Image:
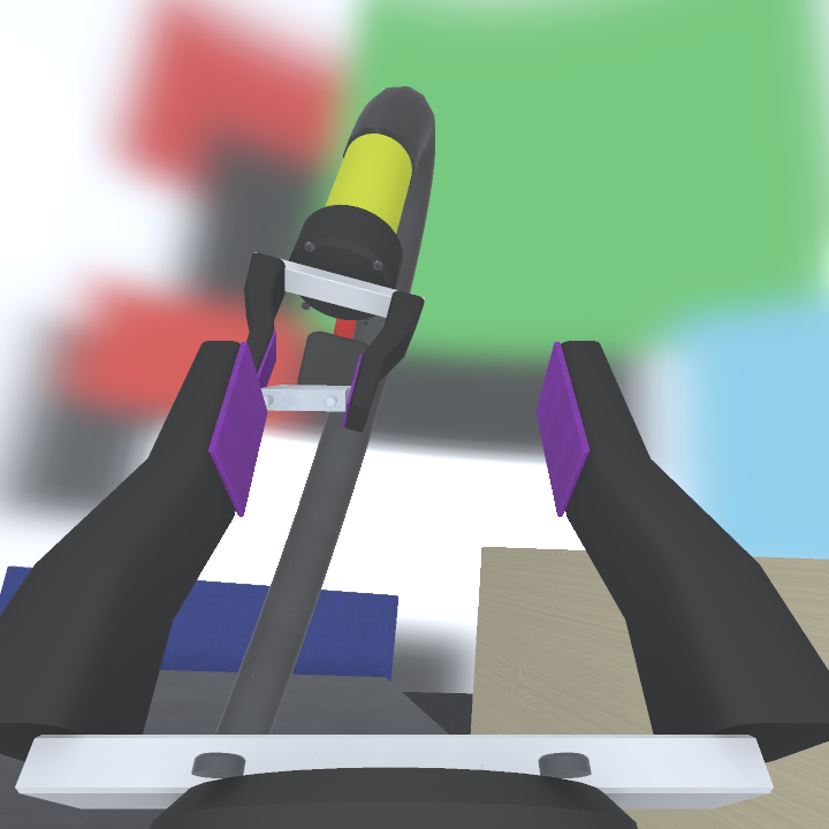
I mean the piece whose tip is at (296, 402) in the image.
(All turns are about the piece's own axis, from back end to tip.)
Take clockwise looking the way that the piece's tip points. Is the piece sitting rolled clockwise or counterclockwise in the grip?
Clockwise
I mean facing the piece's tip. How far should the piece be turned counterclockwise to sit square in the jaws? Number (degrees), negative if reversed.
-13
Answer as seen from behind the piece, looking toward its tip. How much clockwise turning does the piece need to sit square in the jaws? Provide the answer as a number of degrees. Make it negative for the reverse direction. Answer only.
-13
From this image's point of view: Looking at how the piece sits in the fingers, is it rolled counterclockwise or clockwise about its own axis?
Counterclockwise
